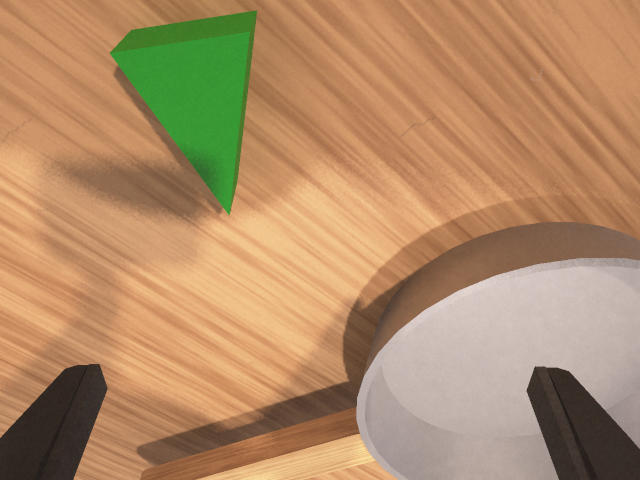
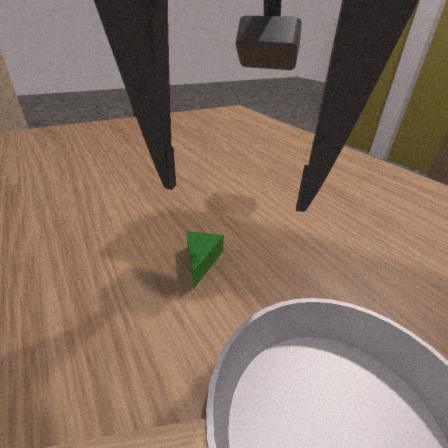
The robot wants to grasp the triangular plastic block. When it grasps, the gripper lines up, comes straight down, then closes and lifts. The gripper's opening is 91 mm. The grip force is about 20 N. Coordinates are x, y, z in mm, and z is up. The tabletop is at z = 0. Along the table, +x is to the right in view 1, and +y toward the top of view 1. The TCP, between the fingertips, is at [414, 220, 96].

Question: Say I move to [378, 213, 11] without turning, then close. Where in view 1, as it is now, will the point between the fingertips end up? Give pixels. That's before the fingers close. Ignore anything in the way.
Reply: [212, 192]

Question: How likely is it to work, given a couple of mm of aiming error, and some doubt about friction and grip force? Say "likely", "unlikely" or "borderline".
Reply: likely

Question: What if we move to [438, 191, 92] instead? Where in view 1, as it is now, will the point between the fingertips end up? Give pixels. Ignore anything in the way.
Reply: [411, 439]
